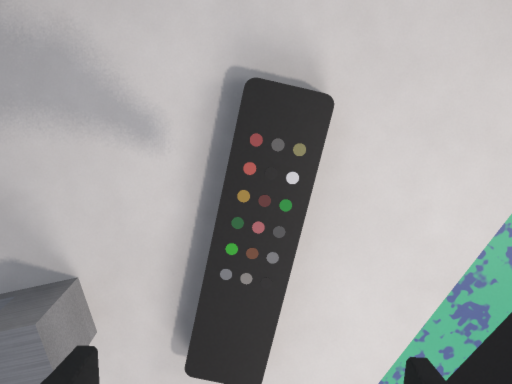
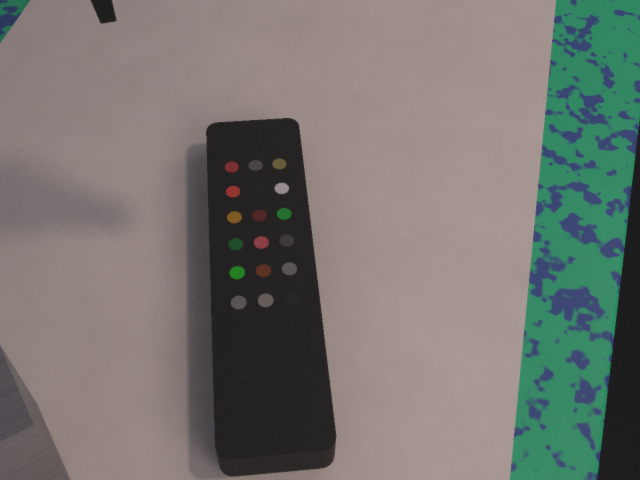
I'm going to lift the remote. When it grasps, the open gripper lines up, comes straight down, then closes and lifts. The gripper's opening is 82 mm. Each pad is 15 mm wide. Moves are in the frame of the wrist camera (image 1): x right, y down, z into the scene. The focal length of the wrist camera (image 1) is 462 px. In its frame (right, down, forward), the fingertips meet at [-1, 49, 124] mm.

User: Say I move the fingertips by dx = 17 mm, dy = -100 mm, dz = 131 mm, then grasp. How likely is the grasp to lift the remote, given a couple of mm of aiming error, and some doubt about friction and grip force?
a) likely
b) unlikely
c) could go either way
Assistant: a

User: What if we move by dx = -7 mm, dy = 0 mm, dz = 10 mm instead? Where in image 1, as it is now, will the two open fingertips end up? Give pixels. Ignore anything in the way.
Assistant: [86, 355] and [369, 365]

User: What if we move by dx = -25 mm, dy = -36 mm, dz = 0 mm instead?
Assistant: [6, 234] and [311, 245]

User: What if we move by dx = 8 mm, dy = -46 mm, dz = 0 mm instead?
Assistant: [128, 199] and [434, 209]

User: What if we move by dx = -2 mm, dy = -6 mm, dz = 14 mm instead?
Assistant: [107, 331] and [381, 341]
